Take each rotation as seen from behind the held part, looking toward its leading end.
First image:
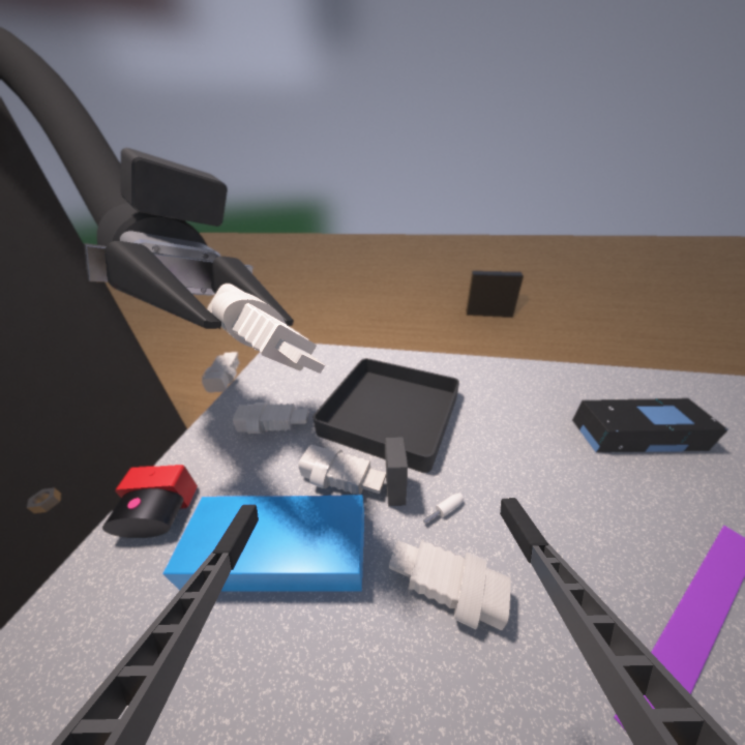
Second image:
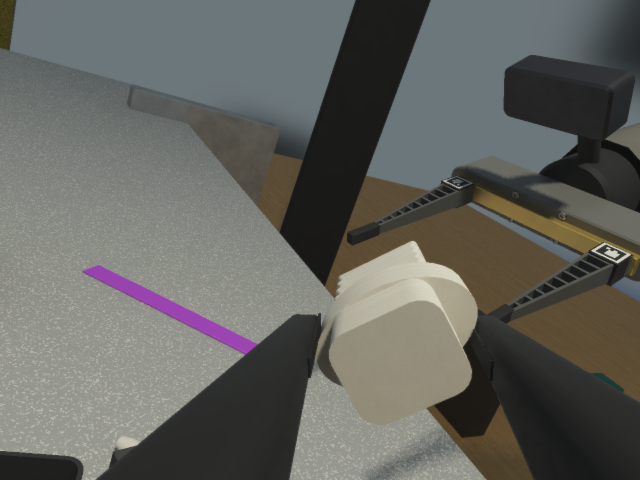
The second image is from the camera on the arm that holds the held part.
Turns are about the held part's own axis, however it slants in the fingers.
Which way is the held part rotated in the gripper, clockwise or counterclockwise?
Counterclockwise

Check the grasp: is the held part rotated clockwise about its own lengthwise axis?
No
